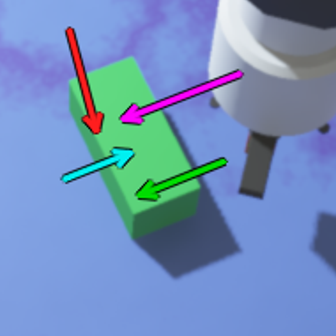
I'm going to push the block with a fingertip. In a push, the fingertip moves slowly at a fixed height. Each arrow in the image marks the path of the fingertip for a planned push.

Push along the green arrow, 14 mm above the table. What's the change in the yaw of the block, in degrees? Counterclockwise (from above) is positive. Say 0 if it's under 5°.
-39
